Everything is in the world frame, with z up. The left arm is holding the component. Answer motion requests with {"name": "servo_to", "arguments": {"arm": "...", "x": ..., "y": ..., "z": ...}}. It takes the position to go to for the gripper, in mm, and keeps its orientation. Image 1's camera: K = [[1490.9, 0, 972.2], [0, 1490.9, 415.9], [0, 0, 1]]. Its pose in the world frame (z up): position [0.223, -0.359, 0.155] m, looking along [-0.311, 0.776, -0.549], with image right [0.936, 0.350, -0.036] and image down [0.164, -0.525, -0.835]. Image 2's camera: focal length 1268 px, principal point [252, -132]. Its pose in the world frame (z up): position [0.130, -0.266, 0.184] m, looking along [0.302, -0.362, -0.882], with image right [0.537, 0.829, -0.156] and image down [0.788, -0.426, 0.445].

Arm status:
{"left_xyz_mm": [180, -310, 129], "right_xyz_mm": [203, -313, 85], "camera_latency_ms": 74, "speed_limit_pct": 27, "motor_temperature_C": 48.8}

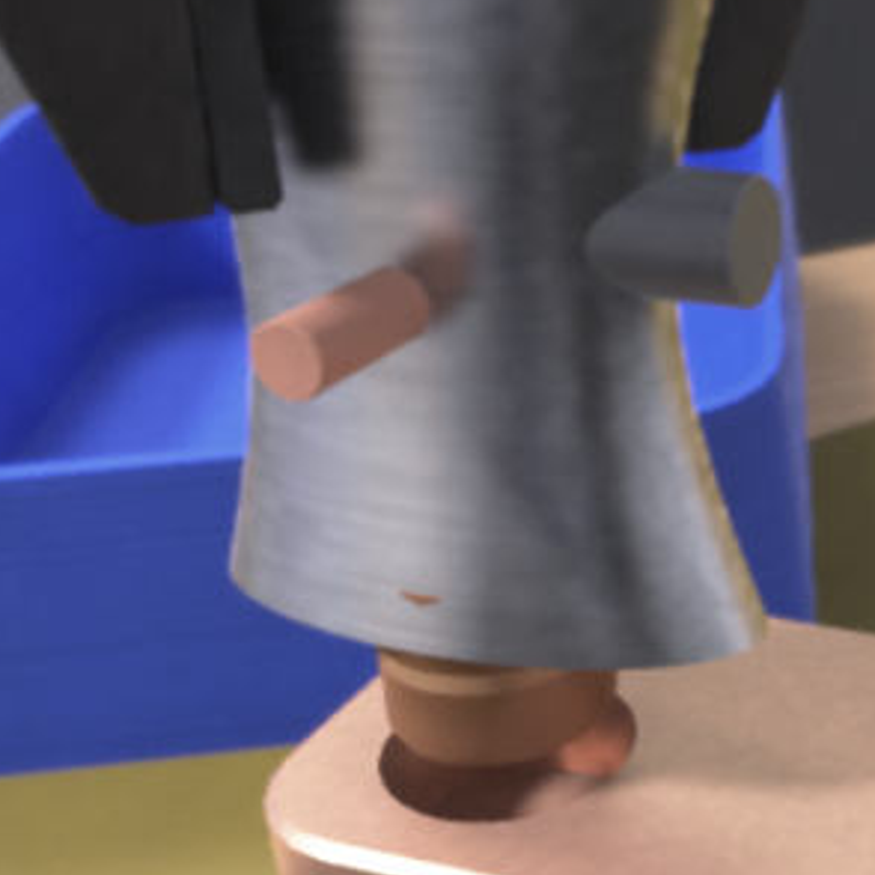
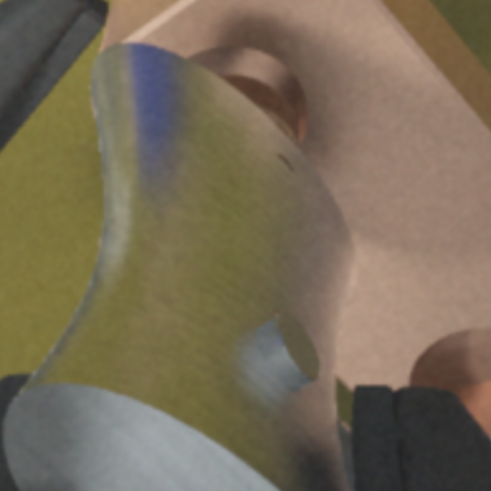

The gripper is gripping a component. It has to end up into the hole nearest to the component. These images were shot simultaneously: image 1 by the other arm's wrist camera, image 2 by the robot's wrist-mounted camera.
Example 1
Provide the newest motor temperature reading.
48.8 C
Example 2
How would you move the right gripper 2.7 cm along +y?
{"name": "servo_to", "arguments": {"arm": "right", "x": 203, "y": -286, "z": 85}}
